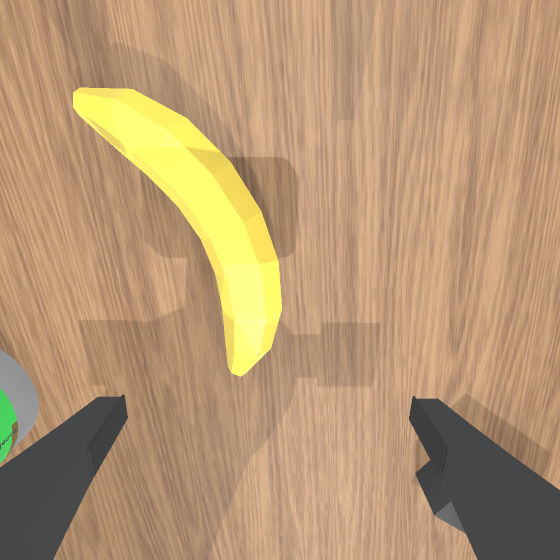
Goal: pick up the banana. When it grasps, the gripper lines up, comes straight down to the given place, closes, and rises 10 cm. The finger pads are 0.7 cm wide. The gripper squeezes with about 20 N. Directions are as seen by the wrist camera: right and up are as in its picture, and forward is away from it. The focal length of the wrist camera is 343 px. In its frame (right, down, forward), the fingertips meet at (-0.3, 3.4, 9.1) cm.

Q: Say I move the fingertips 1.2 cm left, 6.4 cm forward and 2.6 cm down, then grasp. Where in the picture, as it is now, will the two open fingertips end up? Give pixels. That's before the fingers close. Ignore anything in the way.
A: (164, 411) and (330, 412)

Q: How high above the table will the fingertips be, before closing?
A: 1.8 cm

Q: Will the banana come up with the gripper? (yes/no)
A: no

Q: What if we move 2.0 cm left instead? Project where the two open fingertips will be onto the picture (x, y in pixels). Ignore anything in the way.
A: (50, 406) and (335, 407)

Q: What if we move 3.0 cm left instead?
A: (12, 406) and (298, 407)

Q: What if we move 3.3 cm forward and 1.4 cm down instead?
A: (167, 411) and (376, 412)

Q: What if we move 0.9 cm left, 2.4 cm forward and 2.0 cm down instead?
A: (130, 440) and (355, 441)
